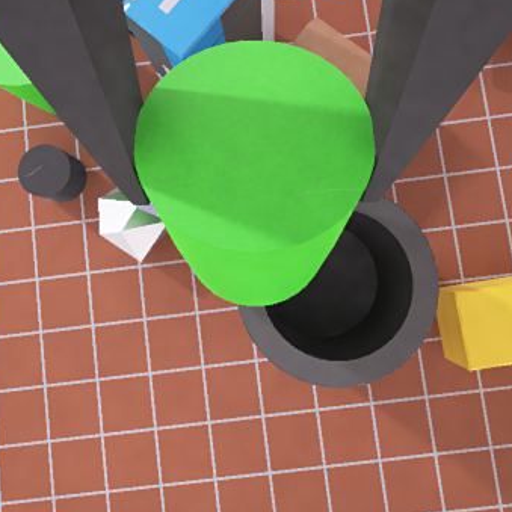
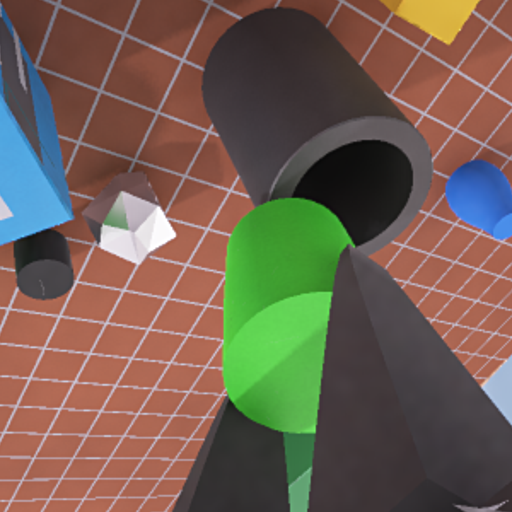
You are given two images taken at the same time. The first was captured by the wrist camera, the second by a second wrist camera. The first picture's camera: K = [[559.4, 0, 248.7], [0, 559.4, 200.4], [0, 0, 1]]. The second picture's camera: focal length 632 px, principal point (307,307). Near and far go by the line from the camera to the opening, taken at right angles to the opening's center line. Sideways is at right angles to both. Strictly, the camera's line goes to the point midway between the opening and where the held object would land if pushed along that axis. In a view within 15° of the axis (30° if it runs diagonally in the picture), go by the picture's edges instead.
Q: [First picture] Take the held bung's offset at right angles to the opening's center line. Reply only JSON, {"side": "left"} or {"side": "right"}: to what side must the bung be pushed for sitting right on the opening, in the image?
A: {"side": "right"}
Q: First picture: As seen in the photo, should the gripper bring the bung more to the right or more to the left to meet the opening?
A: It should bring it more to the right.
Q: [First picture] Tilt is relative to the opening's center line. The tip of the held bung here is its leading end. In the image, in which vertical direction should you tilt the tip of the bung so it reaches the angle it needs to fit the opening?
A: Up
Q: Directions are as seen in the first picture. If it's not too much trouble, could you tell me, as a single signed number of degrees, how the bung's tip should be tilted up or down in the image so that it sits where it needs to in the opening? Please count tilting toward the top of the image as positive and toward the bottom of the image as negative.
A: +17°
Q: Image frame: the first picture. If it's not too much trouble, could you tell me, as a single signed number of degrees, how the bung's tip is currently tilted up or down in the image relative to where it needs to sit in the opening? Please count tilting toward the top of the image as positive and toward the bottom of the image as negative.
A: -17°
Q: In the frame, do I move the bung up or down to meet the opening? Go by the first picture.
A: down
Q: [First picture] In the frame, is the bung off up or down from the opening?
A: up
